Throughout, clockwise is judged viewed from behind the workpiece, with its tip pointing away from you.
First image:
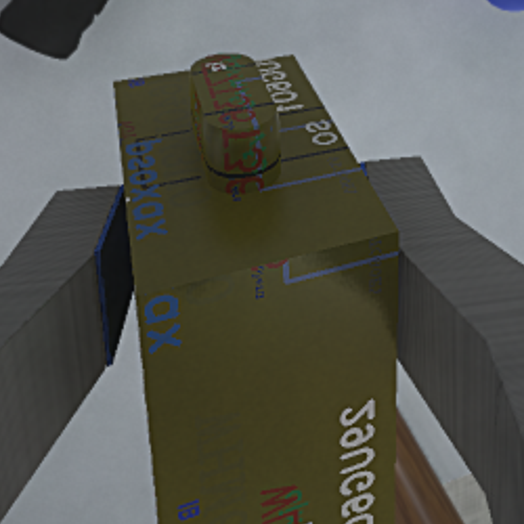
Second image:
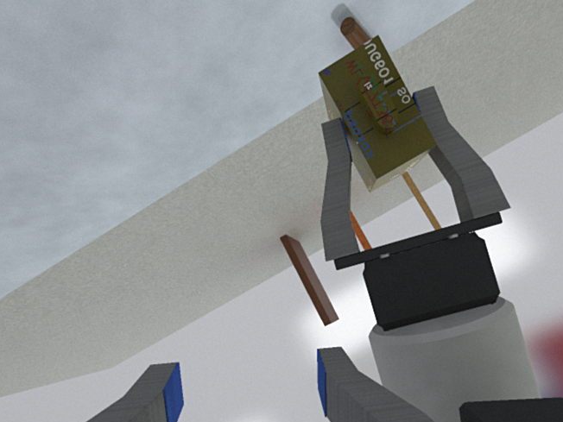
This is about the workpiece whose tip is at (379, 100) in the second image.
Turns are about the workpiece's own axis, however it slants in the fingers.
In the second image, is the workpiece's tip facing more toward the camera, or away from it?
toward
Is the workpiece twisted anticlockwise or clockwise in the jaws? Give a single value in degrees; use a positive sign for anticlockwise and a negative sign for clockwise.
-13
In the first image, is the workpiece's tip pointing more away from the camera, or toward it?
toward
